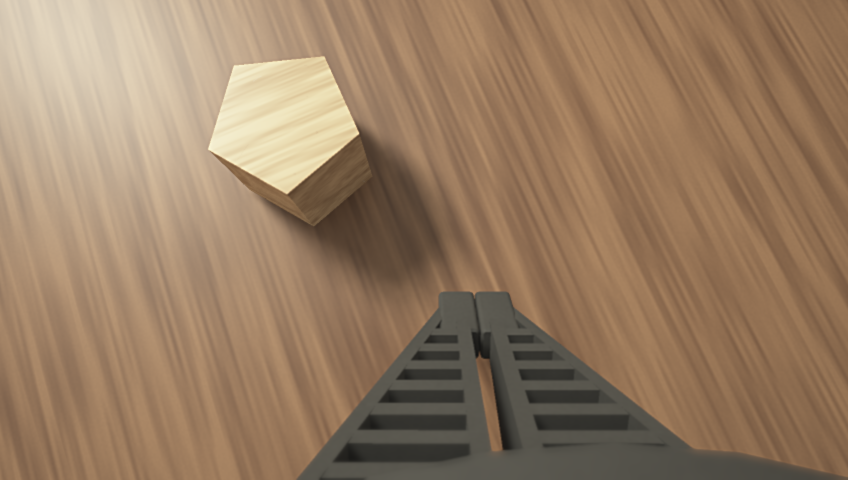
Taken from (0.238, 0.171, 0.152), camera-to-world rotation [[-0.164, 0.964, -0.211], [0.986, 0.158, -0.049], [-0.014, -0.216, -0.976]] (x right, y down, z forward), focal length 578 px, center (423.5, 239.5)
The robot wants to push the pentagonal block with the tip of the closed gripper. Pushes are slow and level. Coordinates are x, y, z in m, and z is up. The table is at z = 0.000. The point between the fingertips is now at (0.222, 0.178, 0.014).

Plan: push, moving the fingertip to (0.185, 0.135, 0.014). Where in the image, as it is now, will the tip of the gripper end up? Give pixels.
(327, 133)

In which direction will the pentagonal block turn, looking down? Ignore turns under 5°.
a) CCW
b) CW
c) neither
a
